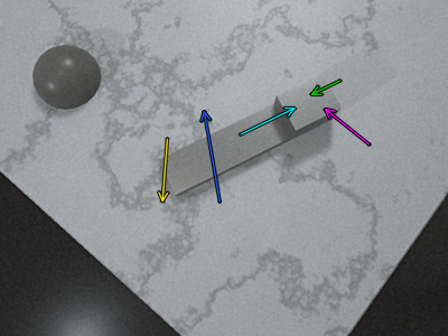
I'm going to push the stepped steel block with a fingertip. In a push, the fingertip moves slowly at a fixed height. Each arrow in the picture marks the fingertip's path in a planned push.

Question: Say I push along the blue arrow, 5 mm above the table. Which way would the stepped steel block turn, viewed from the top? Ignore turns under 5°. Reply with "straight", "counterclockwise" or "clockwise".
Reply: clockwise
